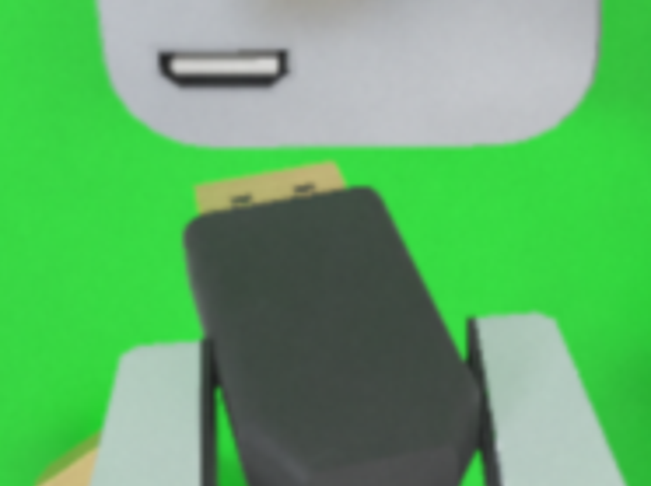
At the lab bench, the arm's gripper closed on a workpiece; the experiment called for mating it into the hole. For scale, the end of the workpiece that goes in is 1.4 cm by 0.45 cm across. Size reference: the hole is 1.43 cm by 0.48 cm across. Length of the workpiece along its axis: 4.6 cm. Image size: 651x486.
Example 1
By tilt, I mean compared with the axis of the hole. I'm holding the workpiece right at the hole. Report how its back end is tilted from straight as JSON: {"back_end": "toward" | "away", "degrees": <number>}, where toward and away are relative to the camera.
{"back_end": "toward", "degrees": 4}
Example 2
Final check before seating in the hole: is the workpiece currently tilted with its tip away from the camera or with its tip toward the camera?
It is tilted with its tip 4° away from the camera.
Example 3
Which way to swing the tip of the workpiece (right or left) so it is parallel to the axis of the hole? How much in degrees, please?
16 degrees right
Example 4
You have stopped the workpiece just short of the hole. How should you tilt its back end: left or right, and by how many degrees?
Left, 16°
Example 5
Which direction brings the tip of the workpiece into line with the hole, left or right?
Left
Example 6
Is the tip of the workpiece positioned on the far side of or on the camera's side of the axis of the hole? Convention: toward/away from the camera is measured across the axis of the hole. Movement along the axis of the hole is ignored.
Far side
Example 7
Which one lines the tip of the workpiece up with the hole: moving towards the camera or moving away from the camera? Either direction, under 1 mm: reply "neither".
Towards
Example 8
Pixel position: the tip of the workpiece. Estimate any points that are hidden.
[266, 191]
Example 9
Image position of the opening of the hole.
[224, 69]
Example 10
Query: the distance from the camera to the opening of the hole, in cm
18.7 cm
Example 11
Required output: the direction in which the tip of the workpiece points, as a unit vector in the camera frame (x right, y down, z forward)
[-0.26, -0.50, 0.83]
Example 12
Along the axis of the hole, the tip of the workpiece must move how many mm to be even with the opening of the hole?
20.6 mm
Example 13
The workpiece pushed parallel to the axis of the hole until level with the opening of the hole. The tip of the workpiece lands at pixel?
[282, 94]
